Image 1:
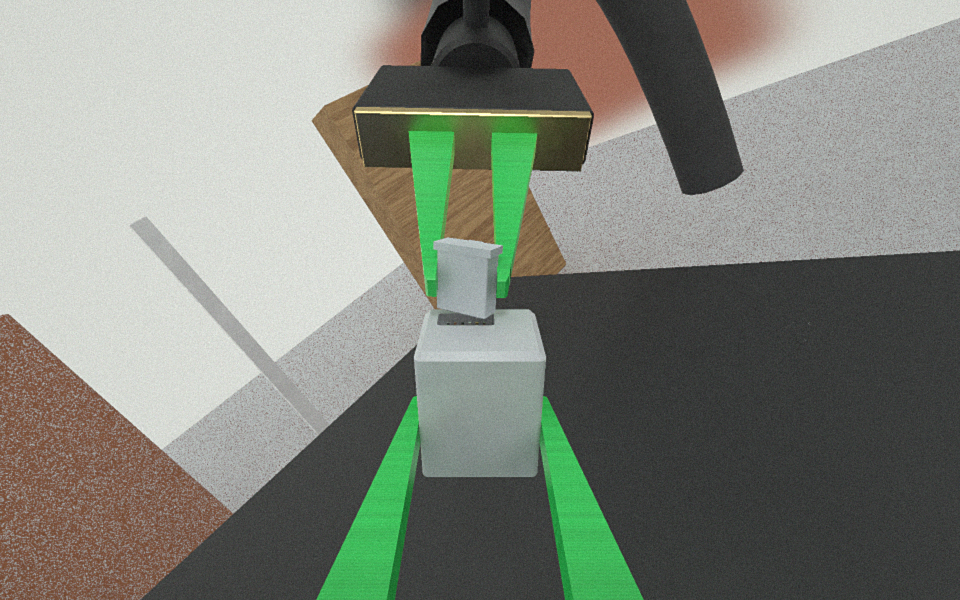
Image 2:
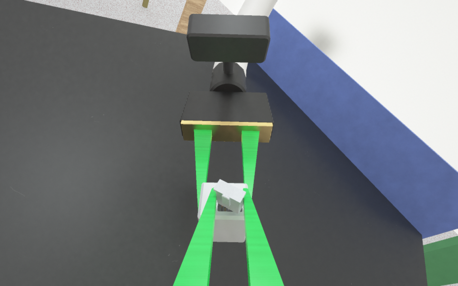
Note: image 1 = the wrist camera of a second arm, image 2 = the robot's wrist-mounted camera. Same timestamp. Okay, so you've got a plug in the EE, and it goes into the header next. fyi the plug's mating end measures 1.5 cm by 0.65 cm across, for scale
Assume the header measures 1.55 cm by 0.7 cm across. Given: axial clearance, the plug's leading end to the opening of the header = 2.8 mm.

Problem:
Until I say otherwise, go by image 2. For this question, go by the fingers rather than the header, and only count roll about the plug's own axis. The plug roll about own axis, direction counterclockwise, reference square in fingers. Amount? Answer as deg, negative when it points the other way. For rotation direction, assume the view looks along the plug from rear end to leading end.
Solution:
-28
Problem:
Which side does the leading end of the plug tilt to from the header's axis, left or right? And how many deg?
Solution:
Right, 2°
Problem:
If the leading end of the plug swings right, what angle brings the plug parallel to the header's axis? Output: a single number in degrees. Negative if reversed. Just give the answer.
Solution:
-2
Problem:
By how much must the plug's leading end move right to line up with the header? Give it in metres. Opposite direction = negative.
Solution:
0.0000
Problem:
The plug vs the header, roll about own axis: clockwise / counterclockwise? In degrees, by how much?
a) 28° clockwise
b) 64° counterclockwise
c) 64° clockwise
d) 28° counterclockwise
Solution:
a
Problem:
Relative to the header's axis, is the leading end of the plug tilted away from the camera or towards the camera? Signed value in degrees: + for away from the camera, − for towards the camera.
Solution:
6
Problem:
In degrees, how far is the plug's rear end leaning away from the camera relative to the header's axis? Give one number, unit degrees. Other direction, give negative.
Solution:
-6
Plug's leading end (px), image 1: [465, 310]
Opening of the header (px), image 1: [465, 319]
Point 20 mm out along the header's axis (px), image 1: [464, 249]
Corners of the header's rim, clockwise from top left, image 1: [438, 313], [493, 313], [494, 325], [436, 325]
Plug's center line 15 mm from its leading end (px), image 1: [467, 256]
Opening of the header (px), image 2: [230, 206]
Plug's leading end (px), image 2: [230, 204]
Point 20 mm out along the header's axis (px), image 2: [230, 188]
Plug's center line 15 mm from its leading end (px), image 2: [229, 193]
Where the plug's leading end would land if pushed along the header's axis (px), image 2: [229, 206]
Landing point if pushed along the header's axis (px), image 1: [466, 319]
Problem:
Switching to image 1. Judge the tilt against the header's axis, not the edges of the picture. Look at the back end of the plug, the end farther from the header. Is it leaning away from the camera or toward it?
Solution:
Away
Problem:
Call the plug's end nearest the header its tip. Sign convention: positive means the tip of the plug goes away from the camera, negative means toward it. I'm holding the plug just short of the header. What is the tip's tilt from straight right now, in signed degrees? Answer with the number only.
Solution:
-5
